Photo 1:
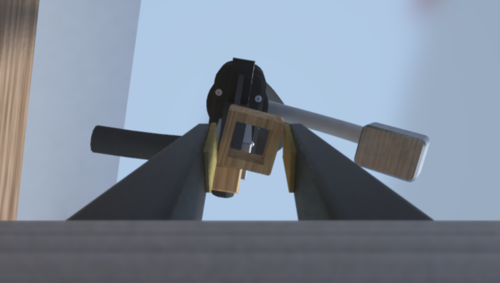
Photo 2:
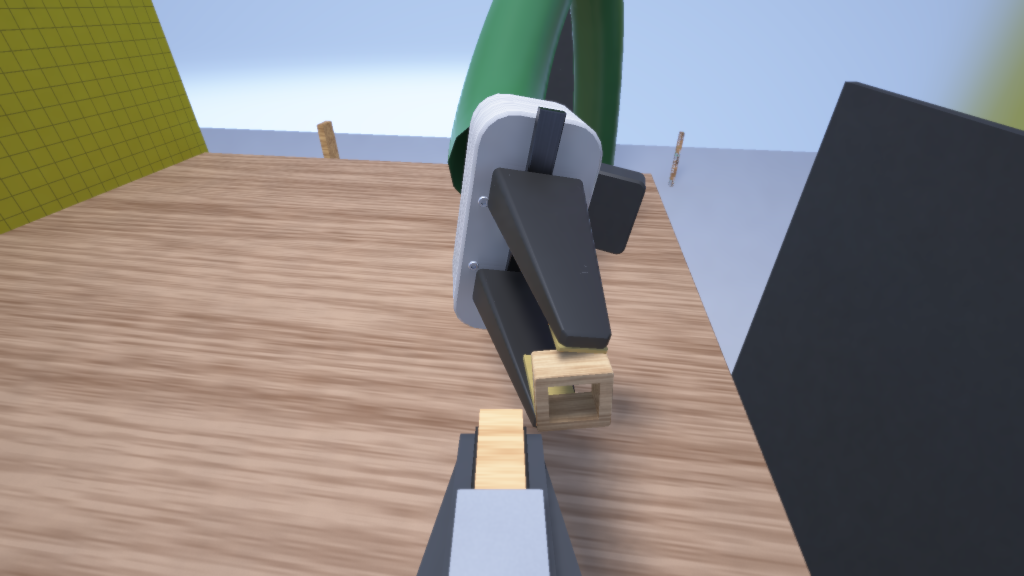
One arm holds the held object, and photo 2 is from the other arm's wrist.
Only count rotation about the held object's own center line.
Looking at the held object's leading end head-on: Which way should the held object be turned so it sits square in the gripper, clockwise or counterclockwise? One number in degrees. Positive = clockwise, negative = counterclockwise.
14.6
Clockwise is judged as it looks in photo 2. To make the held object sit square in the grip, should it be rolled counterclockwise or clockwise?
Clockwise
